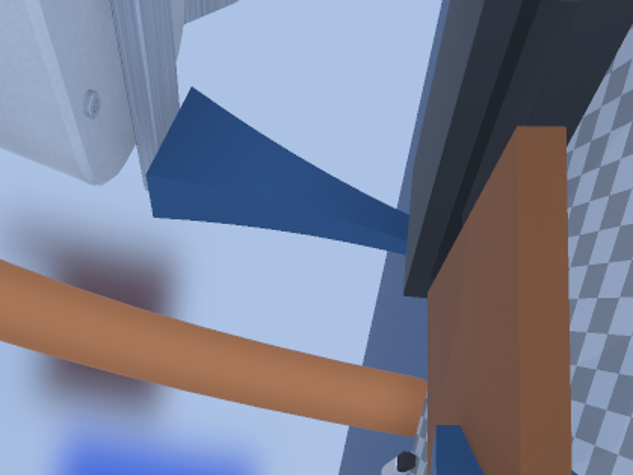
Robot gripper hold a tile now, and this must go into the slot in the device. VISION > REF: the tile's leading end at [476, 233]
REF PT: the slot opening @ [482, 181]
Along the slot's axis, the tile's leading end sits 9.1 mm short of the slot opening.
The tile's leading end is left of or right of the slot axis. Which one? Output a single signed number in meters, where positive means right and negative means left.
-0.0008
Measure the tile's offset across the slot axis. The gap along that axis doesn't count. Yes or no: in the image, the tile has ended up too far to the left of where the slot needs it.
Yes
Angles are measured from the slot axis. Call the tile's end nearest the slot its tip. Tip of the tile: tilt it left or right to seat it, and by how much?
Right by 2°
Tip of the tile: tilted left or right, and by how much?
Left by 2°
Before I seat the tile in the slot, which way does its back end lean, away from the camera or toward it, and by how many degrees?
Away from the camera, by 14 degrees.
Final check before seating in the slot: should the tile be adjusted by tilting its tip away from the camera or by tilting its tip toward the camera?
It should be adjusted by tilting its tip 14° away from the camera.
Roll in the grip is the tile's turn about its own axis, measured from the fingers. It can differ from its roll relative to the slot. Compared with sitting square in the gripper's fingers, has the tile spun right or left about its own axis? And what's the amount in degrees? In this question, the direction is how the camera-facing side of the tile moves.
Left, 1°
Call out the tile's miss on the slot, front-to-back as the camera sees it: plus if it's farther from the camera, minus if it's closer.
+3.2 mm
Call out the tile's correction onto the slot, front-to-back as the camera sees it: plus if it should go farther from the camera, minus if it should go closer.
-3.2 mm
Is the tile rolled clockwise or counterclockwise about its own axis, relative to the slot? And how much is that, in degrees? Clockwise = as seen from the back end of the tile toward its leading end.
0°
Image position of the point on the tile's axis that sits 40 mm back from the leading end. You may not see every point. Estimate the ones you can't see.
[477, 447]
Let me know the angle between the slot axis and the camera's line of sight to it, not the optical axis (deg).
46°
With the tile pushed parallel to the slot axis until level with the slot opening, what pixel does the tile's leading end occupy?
[477, 194]
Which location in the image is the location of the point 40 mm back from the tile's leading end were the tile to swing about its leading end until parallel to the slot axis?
[468, 435]
